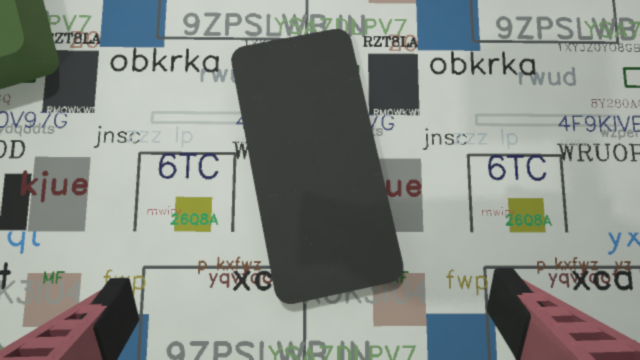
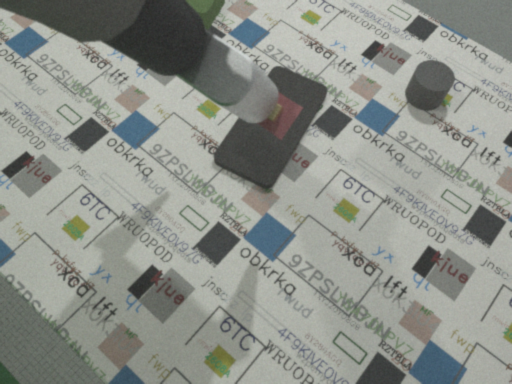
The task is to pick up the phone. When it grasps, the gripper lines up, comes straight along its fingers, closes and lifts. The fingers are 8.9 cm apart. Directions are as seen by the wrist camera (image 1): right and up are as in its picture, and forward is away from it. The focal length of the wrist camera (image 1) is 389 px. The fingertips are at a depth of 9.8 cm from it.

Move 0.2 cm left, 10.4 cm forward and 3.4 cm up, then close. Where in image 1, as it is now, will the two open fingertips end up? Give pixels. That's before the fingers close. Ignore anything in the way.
(227, 172) and (398, 168)

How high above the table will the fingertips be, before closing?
0.7 cm

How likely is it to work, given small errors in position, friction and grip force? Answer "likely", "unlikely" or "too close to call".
likely
